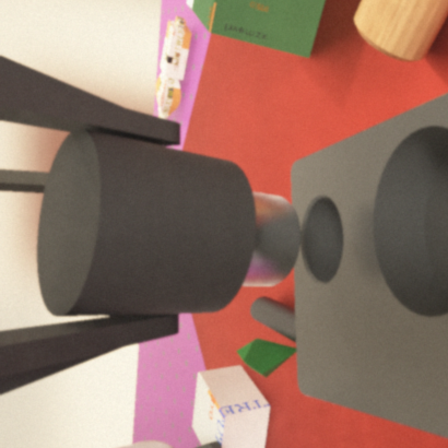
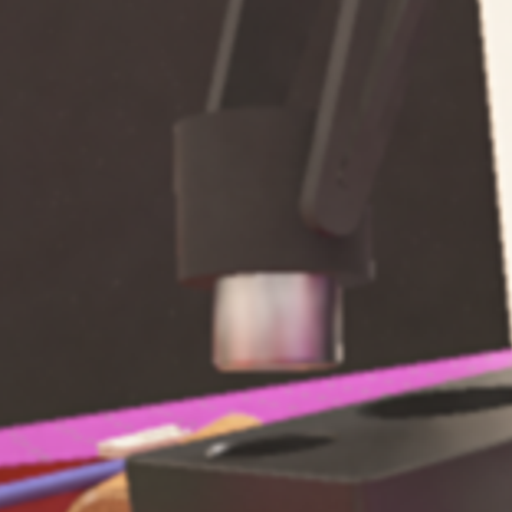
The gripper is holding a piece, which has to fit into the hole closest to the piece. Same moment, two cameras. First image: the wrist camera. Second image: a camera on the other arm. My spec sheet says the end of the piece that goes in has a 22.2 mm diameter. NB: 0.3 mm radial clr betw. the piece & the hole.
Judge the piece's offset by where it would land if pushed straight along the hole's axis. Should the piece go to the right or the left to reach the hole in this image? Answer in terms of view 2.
The left
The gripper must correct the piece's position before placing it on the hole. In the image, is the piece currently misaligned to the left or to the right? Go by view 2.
To the right
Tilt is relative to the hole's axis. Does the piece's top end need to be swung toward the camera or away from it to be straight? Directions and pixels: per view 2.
The top end needs to be swung toward the camera.
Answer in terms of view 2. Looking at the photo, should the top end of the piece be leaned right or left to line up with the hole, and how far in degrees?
Left, 5°
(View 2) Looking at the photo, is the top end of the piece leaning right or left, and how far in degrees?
Right, 5°
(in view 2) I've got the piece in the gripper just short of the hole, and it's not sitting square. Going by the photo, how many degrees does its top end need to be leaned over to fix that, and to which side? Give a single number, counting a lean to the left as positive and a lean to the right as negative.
5°
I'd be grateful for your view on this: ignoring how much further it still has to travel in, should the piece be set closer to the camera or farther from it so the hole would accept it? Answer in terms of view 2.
closer
